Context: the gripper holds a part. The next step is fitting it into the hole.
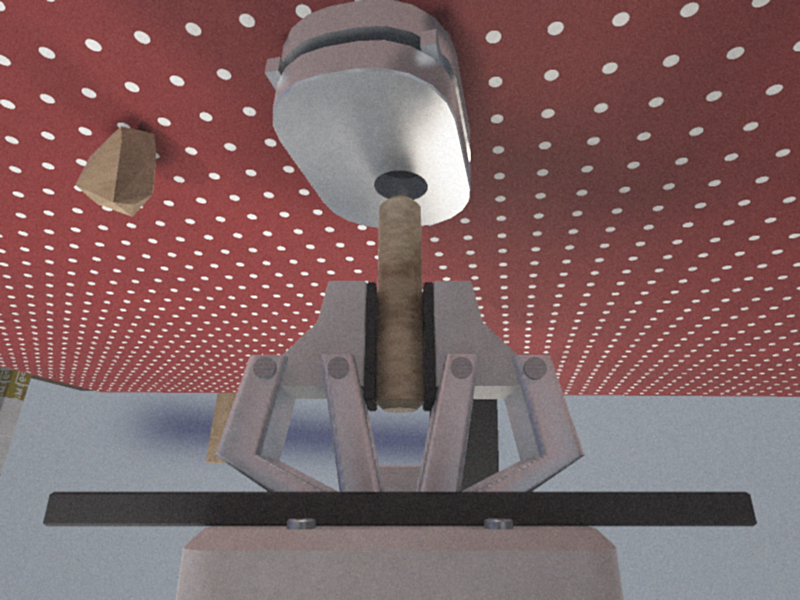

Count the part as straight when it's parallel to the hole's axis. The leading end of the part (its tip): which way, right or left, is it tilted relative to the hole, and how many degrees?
Left, 3°
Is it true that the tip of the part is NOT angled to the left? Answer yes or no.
no
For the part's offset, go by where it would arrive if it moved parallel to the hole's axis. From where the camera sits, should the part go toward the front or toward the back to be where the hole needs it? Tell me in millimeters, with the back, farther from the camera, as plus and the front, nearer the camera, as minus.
-1 mm
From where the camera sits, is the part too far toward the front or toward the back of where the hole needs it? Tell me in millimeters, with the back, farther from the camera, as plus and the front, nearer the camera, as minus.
+1 mm
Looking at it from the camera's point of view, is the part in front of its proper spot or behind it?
behind
